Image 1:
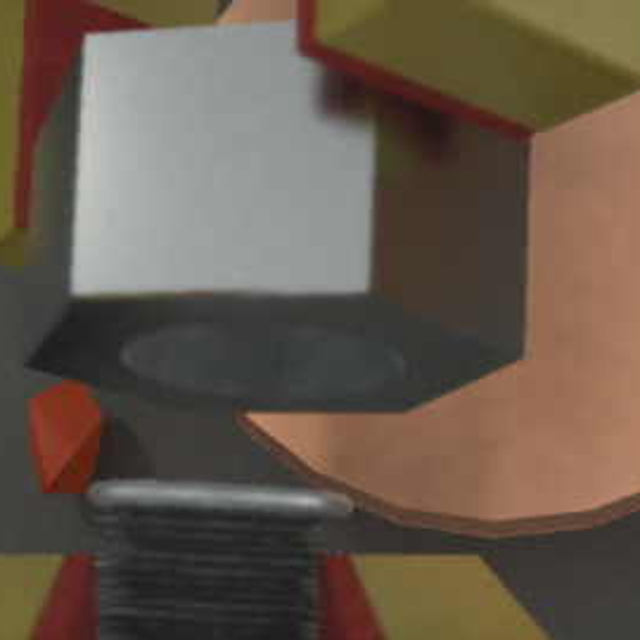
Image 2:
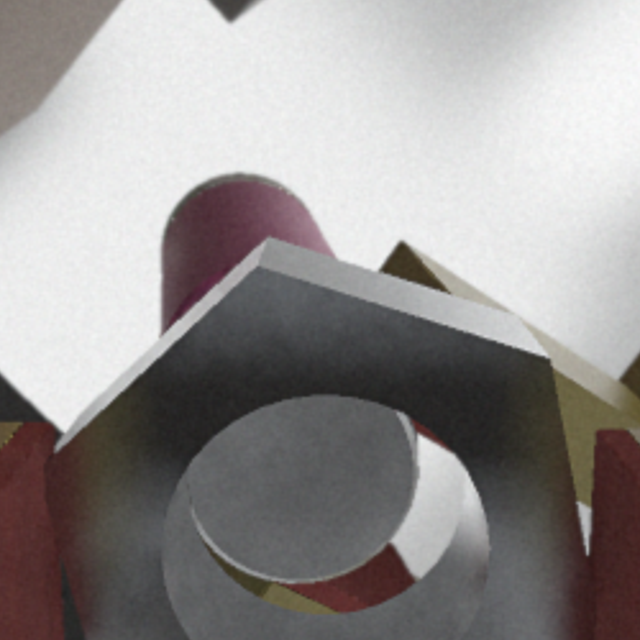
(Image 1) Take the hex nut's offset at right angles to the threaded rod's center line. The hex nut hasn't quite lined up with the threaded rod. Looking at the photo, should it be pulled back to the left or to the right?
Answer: It should be pulled back to the left.
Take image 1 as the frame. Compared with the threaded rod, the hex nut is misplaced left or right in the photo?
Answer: Right
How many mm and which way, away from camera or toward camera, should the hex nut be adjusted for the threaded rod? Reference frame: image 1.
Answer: 0.6 mm toward the camera.
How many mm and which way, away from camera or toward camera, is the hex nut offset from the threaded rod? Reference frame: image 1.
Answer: 0.6 mm away from the camera.
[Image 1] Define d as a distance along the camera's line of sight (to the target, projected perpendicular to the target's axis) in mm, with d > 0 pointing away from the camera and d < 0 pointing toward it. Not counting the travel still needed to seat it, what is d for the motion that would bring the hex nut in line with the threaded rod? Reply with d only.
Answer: -0.6
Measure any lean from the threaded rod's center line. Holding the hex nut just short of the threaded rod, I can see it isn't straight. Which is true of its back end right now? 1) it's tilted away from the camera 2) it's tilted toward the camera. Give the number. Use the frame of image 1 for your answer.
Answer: 1
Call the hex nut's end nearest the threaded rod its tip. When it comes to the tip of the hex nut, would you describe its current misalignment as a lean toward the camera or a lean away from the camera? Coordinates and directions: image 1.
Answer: Toward
